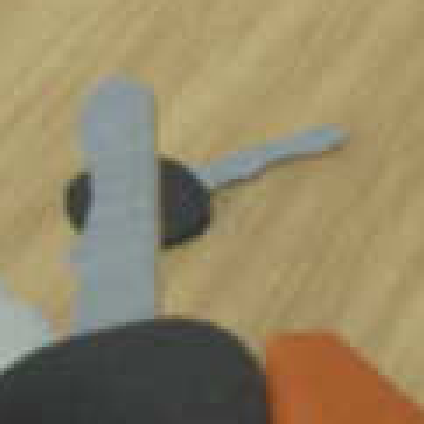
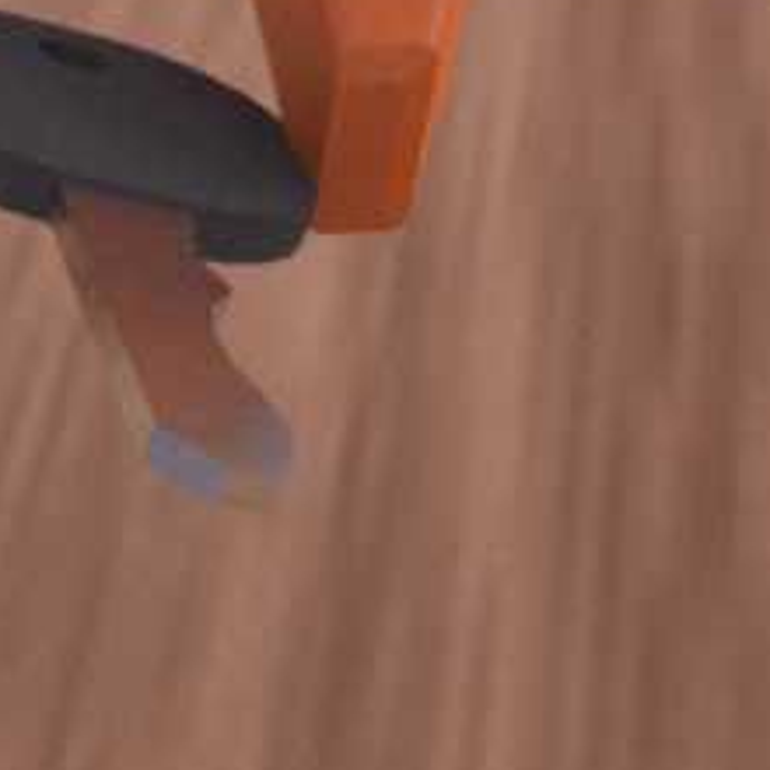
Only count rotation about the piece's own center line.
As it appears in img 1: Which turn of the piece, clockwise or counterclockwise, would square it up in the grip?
clockwise
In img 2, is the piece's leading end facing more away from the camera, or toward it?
toward
